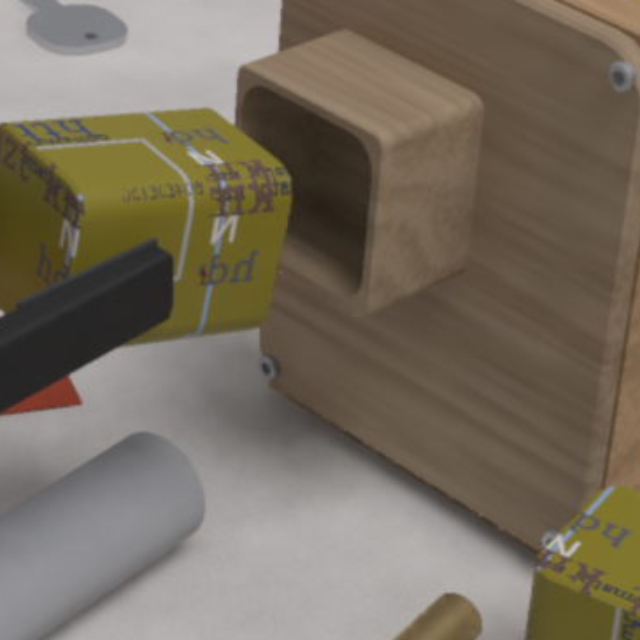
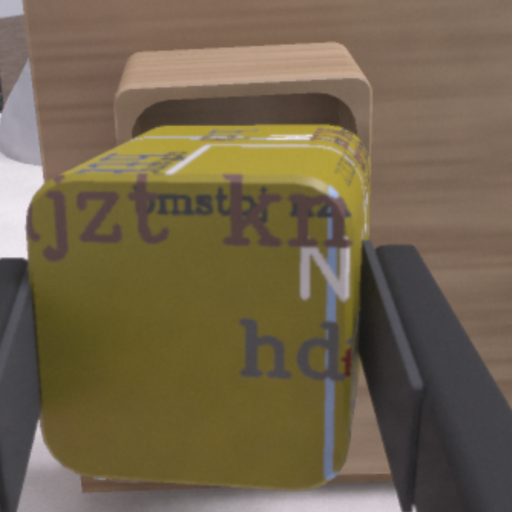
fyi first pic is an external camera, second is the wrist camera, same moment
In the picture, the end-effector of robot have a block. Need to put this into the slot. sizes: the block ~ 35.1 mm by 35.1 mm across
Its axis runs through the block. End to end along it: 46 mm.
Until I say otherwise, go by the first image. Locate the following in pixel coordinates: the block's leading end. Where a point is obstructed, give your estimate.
(232, 217)

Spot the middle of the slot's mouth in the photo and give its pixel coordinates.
(302, 191)

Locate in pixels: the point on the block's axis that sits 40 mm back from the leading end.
(51, 236)

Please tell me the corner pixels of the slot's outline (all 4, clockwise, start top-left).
(244, 75), (374, 145), (359, 307), (234, 235)

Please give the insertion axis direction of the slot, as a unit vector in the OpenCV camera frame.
[0.70, -0.33, 0.63]

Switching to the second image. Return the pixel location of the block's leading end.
(249, 243)

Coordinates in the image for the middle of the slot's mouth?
(245, 205)

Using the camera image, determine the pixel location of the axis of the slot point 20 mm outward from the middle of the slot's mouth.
(251, 249)

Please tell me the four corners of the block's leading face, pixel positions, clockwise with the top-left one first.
(135, 129), (366, 129), (360, 355), (144, 346)

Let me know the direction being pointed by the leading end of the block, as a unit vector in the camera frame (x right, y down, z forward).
[0.20, -0.29, 0.94]

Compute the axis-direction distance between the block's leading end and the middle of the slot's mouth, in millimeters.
18.4 mm

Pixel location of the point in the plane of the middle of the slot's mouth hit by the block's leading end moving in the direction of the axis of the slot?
(244, 203)

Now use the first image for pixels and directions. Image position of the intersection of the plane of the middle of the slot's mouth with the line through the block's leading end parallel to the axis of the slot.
(301, 190)

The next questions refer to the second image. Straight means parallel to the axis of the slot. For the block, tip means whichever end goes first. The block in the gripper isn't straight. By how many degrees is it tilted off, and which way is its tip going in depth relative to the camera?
10°, tip away from the camera

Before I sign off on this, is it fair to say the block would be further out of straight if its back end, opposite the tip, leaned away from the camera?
No

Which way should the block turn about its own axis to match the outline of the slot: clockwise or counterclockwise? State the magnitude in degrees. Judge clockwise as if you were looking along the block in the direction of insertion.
counterclockwise, 1°

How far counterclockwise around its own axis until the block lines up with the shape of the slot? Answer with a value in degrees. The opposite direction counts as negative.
+1

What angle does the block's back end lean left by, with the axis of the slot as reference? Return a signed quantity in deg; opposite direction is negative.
+10

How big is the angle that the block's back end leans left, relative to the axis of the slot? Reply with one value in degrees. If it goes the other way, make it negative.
+10

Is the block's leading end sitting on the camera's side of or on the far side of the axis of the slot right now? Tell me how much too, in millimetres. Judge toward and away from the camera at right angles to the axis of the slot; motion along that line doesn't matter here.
camera's side, 0.3 mm

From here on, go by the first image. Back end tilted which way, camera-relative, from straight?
Away from the camera.
